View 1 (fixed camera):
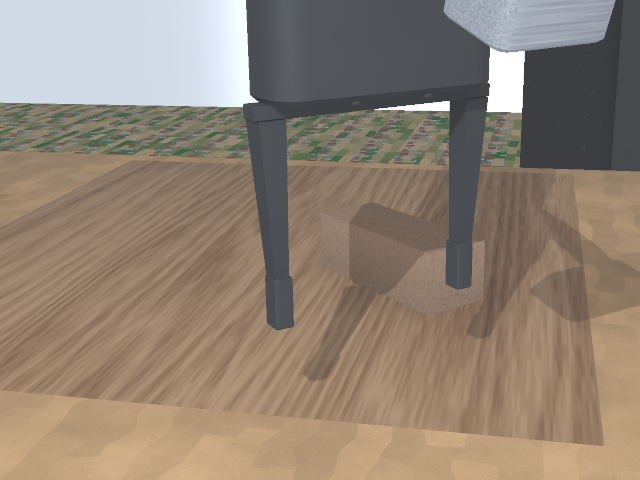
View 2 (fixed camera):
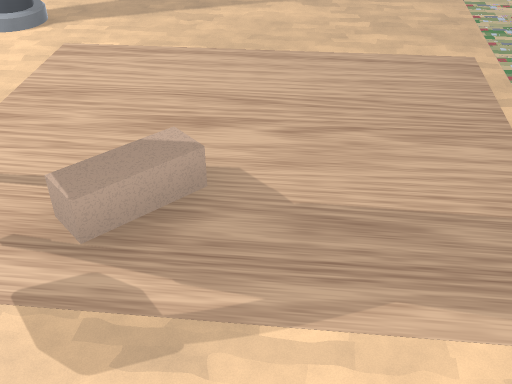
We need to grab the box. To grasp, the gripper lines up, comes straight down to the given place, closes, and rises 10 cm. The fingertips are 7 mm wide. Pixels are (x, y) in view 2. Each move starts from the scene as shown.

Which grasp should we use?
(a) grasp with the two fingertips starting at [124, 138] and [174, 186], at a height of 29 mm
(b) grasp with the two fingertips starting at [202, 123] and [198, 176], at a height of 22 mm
(a)

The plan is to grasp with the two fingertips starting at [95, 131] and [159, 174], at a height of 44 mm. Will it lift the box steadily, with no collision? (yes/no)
no

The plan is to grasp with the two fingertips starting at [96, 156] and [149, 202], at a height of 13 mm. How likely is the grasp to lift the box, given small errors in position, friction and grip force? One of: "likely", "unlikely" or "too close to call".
likely

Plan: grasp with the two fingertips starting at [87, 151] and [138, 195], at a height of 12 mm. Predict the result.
A finger hits the box on the way in.

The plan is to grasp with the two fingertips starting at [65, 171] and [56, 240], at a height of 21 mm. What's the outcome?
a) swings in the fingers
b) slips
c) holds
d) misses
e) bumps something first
b

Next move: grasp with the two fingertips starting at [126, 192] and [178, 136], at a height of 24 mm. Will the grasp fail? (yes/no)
yes

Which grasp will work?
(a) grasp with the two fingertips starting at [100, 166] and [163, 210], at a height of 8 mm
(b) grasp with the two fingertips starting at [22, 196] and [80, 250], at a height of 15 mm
(a)
